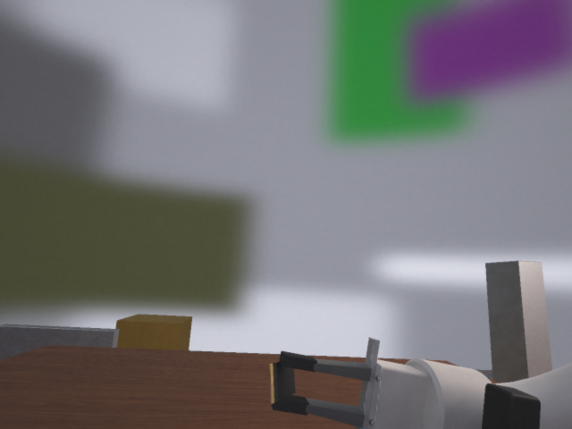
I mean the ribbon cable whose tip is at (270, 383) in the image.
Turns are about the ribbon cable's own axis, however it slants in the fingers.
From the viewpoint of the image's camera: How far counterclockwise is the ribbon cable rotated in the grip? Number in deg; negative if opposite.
17

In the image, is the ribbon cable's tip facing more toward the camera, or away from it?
toward

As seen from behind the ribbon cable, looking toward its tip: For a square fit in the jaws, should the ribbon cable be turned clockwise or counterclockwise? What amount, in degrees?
counterclockwise, 17°

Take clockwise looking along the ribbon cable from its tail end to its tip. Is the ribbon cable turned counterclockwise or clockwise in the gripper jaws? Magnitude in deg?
clockwise, 17°

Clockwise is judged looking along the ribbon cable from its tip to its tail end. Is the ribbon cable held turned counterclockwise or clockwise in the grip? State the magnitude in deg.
counterclockwise, 17°
